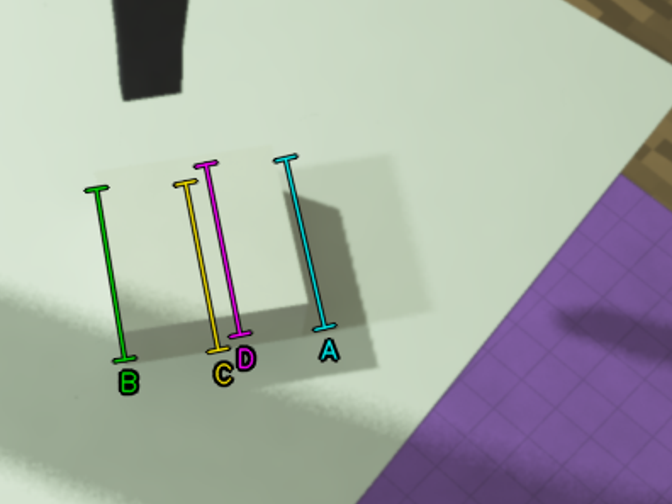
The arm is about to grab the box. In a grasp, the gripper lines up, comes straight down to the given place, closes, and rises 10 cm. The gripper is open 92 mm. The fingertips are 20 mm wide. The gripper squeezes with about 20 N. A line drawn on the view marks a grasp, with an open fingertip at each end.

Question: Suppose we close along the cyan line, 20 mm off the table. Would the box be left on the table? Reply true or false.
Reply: true
